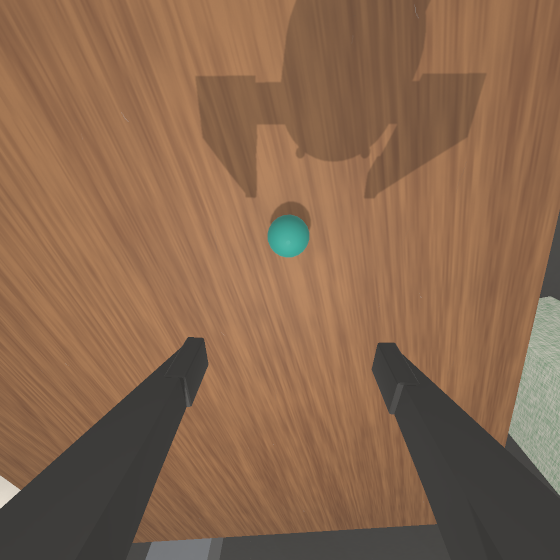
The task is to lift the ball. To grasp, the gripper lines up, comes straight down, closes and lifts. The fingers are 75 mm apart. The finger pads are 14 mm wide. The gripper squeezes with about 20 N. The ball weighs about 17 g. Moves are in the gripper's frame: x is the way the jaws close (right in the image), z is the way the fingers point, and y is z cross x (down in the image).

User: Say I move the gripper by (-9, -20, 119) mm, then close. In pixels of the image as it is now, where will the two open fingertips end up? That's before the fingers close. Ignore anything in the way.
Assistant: (236, 237) and (322, 238)

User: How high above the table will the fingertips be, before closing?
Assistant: 26 mm

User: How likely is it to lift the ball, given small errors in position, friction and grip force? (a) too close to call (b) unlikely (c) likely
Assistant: a
